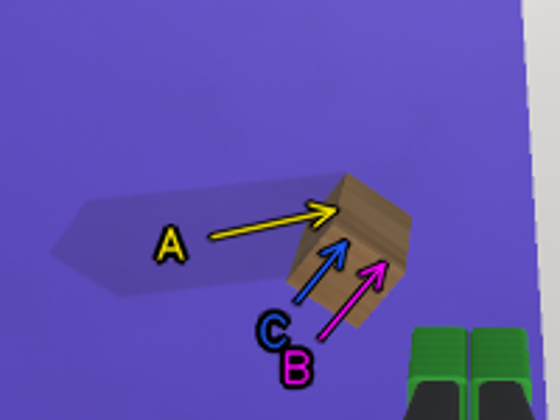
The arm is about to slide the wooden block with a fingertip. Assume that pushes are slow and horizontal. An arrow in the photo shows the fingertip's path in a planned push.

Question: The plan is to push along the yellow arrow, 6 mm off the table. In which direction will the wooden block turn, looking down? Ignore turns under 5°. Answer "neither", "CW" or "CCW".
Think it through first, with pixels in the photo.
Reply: The push goes from (211, 237) to (333, 210).
In the photo, it goes mostly right.
The center of mass is at (352, 247). Projected to the push's height, it's at (356, 231).
The push's line passes above the center of mass.
Pushing right, above the center of mass, turns it clockwise.
Answer: CW
